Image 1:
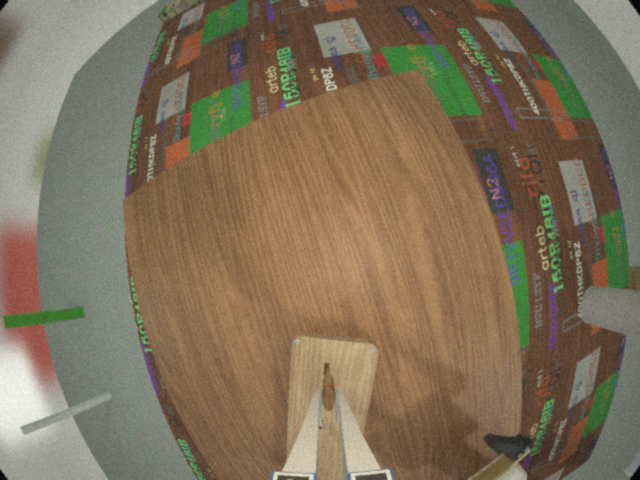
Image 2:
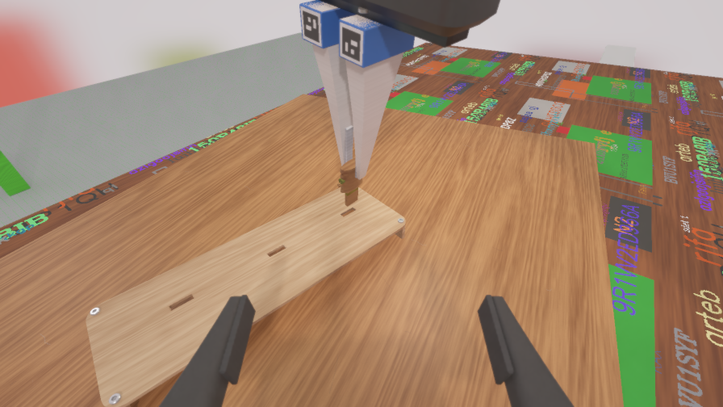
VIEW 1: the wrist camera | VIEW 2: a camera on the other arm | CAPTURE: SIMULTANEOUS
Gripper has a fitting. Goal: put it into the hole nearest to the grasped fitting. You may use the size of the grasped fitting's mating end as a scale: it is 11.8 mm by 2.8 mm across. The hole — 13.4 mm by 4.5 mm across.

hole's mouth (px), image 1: (326, 369)
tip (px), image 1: (328, 373)
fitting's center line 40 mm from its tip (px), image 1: (328, 400)
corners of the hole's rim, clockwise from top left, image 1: (324, 362), (329, 363), (328, 376), (323, 375)
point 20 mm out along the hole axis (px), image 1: (322, 380)
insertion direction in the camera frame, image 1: [0.17, 0.07, 0.98]
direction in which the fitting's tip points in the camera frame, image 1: [0.02, 0.02, 1.00]
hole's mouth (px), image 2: (348, 211)
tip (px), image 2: (351, 202)
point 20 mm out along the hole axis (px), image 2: (346, 192)
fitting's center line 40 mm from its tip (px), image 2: (352, 163)
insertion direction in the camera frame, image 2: [0.02, 0.78, 0.62]
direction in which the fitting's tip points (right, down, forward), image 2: [-0.05, 0.68, 0.73]
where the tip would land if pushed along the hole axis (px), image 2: (352, 212)
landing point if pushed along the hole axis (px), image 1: (329, 368)
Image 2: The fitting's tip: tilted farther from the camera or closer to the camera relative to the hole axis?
farther
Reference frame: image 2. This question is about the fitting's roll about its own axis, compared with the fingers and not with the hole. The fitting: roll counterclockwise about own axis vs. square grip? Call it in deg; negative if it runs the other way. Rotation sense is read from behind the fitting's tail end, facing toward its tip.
0
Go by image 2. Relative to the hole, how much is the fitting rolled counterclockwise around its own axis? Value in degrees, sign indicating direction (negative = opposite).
5
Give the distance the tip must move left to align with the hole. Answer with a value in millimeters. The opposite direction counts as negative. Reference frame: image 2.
3.2
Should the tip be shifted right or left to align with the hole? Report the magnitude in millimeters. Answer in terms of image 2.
left, 3.2 mm
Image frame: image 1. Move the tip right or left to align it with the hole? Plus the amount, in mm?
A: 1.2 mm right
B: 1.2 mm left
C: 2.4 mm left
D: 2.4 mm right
C
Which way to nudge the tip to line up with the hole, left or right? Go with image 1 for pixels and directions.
left
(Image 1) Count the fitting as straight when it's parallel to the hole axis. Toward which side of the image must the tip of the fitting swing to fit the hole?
Right
